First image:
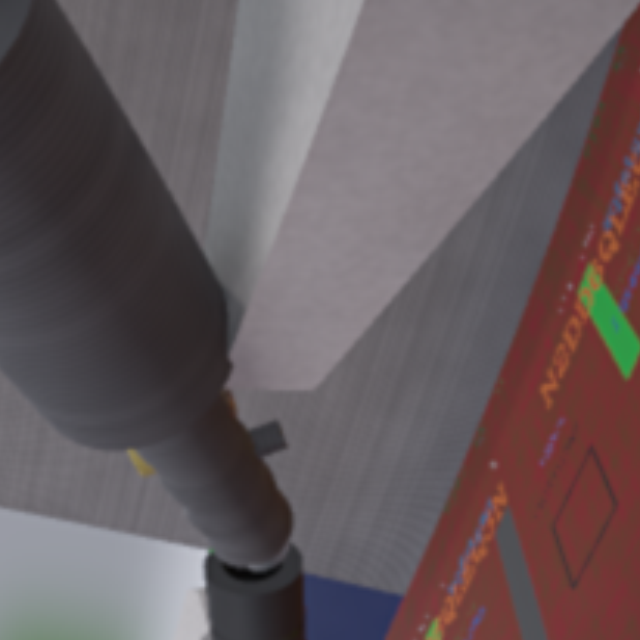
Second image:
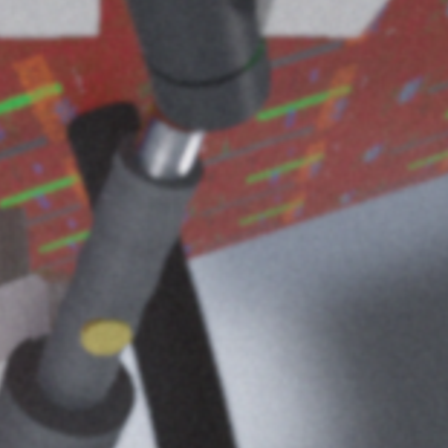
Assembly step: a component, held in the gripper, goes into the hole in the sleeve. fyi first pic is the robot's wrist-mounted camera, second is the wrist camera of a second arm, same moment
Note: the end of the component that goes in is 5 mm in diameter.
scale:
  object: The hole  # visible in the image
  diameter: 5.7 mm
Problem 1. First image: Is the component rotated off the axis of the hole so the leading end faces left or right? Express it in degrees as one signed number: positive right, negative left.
12
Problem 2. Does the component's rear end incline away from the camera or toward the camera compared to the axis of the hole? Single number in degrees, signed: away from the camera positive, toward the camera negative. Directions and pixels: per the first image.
-32
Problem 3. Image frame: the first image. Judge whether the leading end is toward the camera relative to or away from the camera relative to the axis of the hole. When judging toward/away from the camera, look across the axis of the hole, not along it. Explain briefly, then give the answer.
The first image: leading end at (262, 544), hole at (252, 563)
The second image: leading end at (179, 114), hole at (212, 82)
Let g be the gap along the axis, d the offset away from the first image's camera, and s the offset to the right in the first image
s ≈ 1.0 mm
In the first image it looks 1.6 mm out along the axis: 0.8 g + 0.6 d = 1.6
In the second image it looks -3.2 mm across the axis (right is positive): 0.99 d - 0.13 s = -3.2
Solving: g = 4.3 mm, d = -3.1 mm
Final answer: toward
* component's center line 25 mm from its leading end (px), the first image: (177, 416)
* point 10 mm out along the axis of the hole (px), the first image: (243, 471)
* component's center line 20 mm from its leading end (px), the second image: (111, 284)
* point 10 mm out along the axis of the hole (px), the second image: (226, 151)
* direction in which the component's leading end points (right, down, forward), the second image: [0.26, -0.66, -0.70]
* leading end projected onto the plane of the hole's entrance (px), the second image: (171, 84)
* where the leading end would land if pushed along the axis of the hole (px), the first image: (265, 582)
